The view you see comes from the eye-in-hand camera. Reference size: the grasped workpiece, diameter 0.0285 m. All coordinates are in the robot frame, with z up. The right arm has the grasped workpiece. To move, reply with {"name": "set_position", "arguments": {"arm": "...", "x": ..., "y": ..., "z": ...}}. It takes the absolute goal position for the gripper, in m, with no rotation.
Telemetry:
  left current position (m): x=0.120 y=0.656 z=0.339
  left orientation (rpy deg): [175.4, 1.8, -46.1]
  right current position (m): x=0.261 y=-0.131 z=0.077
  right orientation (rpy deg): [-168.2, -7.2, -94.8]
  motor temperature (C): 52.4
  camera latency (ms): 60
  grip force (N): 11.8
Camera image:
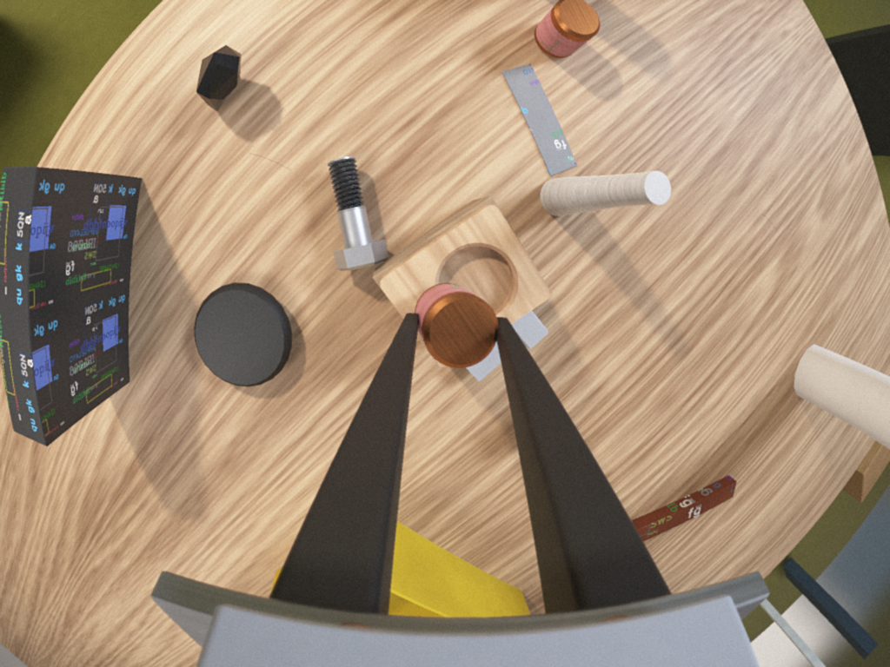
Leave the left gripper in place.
{"name": "set_position", "arguments": {"arm": "left", "x": 0.120, "y": 0.656, "z": 0.339}}

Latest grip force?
11.8 N
